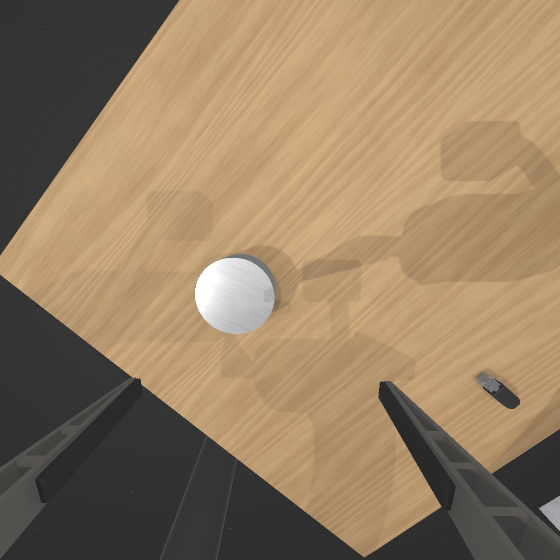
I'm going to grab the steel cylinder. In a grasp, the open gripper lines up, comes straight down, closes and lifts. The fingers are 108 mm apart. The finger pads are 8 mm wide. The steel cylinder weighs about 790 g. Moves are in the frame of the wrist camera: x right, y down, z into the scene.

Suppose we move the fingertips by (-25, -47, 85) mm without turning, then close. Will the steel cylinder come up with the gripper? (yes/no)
yes

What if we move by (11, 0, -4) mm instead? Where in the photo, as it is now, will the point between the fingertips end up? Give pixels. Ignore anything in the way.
(284, 391)

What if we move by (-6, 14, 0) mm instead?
(246, 419)

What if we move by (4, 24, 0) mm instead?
(268, 440)

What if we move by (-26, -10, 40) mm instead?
(224, 341)
